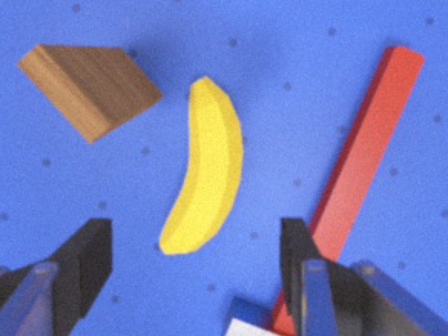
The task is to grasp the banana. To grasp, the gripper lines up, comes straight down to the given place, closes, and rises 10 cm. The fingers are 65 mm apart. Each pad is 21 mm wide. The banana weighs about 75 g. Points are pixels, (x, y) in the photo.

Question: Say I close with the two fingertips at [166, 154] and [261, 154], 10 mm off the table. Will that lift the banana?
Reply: Yes
